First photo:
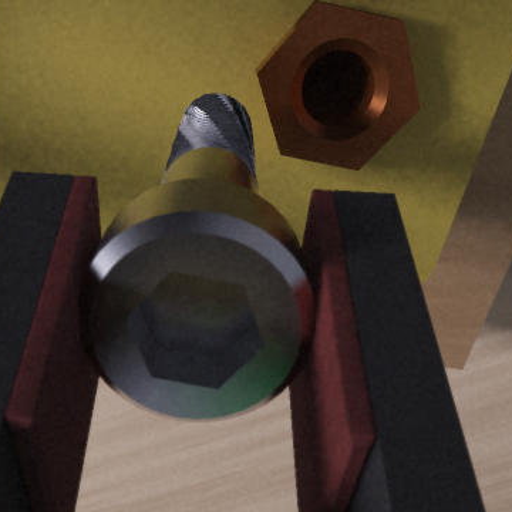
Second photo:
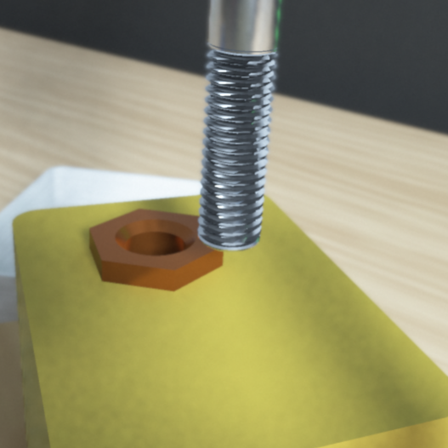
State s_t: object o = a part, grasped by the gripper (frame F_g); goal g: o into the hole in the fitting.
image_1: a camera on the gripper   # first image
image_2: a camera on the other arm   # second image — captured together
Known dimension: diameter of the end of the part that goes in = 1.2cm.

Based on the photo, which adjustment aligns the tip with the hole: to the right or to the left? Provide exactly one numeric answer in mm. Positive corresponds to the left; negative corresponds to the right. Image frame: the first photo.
-21.4
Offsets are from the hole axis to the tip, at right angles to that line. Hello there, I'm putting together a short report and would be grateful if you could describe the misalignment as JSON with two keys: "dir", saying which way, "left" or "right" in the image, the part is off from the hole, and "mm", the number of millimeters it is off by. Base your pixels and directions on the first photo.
{"dir": "left", "mm": 21.4}
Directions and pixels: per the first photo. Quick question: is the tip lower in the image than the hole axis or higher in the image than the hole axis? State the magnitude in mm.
4.5 mm lower
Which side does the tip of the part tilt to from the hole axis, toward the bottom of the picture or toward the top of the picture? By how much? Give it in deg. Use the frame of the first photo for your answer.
0 degrees
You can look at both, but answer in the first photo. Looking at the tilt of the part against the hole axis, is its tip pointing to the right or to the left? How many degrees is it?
1 degree right
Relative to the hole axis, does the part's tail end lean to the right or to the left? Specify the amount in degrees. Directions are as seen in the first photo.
1 degree left
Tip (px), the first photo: [215, 128]
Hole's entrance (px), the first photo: [339, 91]
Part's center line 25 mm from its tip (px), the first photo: [211, 170]
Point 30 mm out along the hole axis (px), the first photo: [374, 130]
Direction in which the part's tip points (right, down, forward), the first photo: [0.03, -0.49, 0.87]
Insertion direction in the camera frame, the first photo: [0.00, -0.49, 0.87]
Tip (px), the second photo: [228, 237]
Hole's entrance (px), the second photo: [155, 236]
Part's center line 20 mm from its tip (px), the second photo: [236, 136]
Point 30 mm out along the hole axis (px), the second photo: [158, 98]
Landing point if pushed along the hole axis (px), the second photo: [226, 278]
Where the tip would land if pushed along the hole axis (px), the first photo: [215, 118]
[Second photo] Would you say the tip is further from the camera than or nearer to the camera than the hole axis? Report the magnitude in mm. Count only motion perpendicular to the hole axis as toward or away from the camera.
16.4 mm nearer
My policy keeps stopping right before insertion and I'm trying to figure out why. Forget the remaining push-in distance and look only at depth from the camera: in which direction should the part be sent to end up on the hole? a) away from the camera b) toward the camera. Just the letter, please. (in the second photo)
a
